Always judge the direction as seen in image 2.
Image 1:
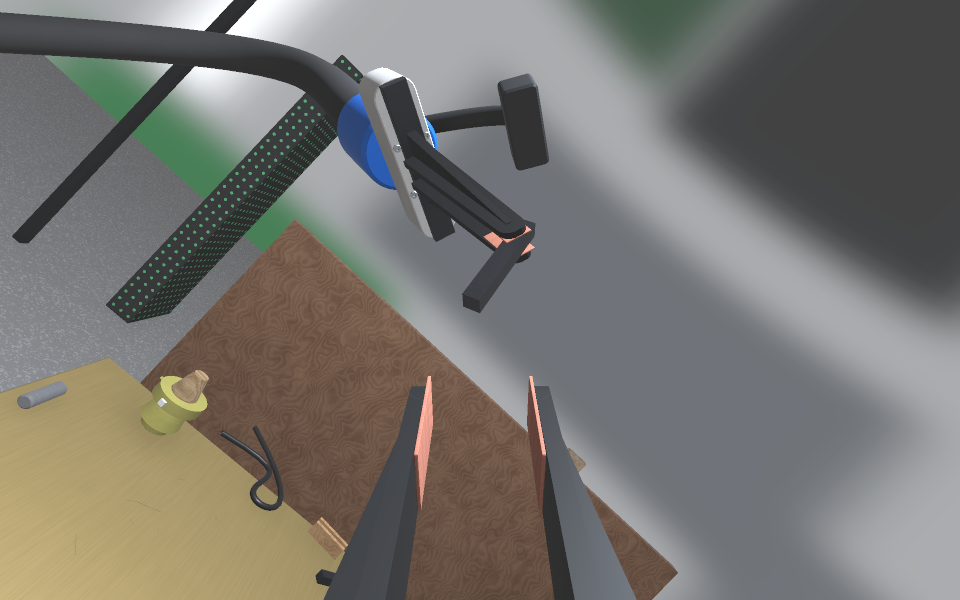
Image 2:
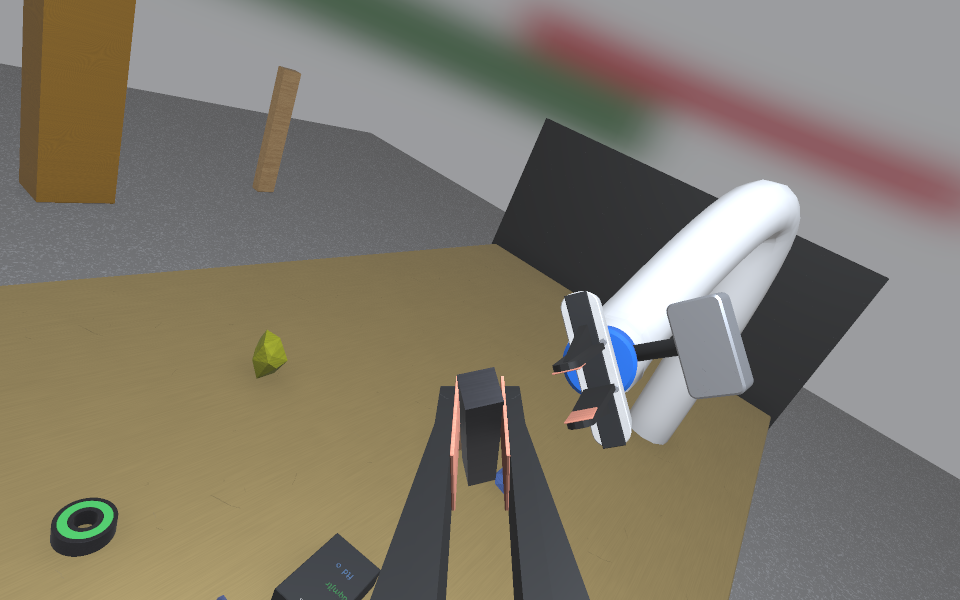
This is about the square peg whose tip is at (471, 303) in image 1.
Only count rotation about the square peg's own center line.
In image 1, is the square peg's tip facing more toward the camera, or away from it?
toward

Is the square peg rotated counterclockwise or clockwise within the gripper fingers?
counterclockwise

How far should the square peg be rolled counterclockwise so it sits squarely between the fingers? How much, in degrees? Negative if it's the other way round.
-14
